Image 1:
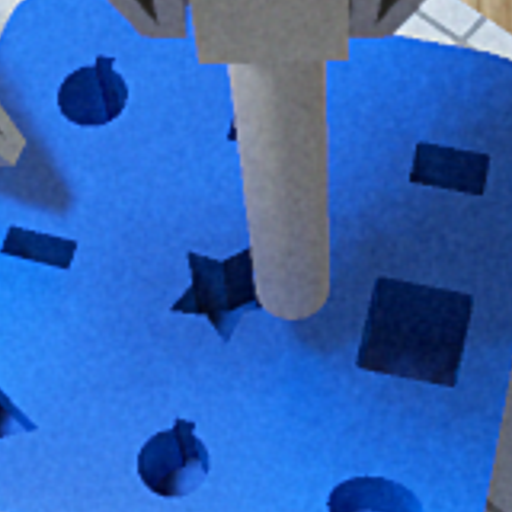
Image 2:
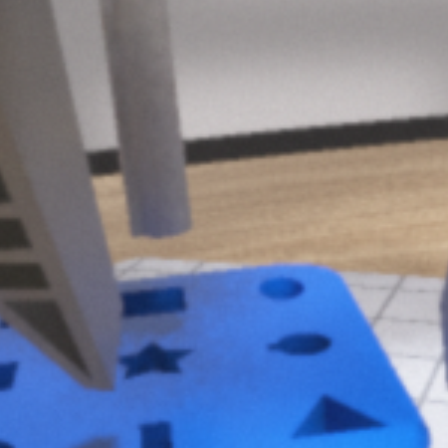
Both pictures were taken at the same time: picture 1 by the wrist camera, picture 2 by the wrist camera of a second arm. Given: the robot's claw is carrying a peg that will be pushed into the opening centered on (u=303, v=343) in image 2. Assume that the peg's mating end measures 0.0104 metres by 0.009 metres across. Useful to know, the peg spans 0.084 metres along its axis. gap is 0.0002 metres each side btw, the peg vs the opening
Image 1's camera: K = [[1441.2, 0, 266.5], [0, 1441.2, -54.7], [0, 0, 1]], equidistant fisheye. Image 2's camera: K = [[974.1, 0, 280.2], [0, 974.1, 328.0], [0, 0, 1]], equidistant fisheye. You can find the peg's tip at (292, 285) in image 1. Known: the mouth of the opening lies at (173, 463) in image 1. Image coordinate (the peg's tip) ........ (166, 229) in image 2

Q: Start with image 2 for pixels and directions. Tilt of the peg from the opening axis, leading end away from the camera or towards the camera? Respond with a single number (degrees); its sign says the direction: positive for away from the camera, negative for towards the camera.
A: 1
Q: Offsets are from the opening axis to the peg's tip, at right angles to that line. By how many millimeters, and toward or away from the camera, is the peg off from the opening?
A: 9.7 mm away from the camera.
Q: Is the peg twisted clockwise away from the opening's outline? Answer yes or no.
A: No
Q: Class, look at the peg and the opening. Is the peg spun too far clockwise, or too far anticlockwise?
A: anticlockwise
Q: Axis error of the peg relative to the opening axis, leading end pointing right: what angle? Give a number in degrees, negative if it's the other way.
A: 2
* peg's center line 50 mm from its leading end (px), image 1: (277, 60)
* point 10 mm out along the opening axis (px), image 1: (166, 441)
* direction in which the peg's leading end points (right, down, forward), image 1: [0.04, 0.61, 0.79]
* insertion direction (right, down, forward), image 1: [0.03, 0.59, 0.81]
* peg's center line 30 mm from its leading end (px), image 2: (143, 52)
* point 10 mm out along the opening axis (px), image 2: (301, 287)
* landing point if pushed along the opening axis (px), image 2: (176, 331)
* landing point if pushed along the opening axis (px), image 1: (294, 338)
